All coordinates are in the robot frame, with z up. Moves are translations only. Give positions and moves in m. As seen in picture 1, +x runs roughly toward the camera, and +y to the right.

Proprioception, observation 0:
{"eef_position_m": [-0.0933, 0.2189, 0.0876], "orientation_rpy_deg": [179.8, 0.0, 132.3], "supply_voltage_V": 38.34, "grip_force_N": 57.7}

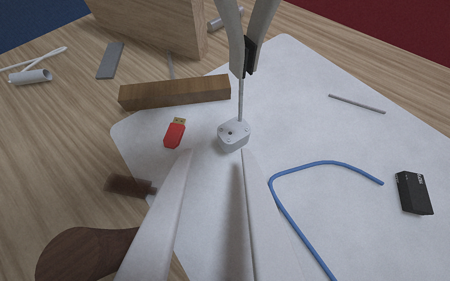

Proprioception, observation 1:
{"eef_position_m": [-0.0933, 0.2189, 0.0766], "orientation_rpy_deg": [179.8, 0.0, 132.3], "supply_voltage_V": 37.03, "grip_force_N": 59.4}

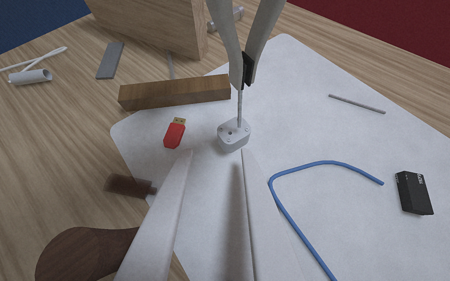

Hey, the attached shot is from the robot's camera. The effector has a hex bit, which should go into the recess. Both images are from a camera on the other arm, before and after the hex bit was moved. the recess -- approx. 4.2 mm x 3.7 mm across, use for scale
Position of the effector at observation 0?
[-0.0933, 0.2189, 0.0876]
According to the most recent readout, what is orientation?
[179.8, 0.0, 132.3]
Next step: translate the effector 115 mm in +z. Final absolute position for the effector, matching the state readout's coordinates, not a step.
[-0.0933, 0.2189, 0.1916]
